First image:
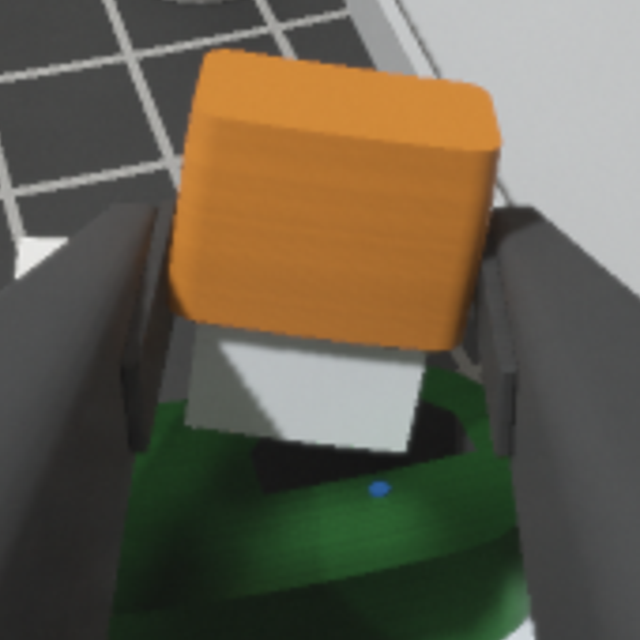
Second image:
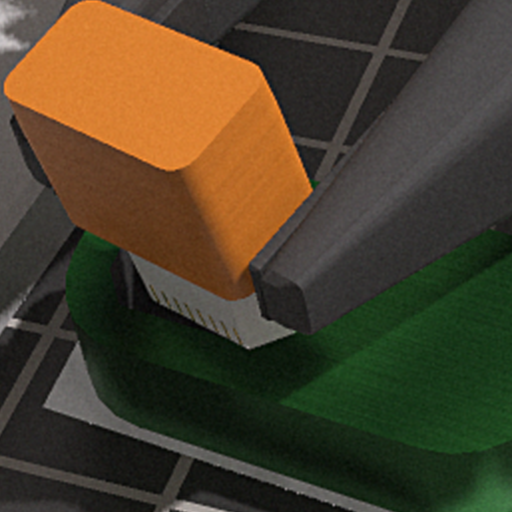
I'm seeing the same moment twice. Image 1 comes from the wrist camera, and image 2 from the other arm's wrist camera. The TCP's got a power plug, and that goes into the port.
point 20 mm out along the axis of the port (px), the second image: x=177, y=193
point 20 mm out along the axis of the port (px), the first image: x=348, y=304
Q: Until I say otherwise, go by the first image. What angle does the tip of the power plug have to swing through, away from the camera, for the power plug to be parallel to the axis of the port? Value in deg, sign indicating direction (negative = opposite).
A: 2.6
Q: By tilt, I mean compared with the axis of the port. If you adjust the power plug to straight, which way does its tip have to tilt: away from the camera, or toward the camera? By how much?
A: Away from the camera, 2.6 degrees
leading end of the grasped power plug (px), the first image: x=296, y=410
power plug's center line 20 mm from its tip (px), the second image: x=181, y=191
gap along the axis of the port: 5 mm
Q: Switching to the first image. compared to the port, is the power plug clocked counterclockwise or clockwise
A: clockwise
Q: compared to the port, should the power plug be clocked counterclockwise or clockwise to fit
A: counterclockwise
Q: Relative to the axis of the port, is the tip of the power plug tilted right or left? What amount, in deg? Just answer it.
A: 10.8° left
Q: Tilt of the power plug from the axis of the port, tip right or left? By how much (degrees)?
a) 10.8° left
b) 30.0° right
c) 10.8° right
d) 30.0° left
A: a
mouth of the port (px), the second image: x=196, y=286
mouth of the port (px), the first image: x=356, y=441
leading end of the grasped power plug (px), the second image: x=229, y=292
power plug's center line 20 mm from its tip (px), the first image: x=321, y=265
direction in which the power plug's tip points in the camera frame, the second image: [0.38, 0.53, 0.76]
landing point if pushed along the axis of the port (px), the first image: x=299, y=439
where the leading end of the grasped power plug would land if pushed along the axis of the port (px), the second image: x=233, y=312
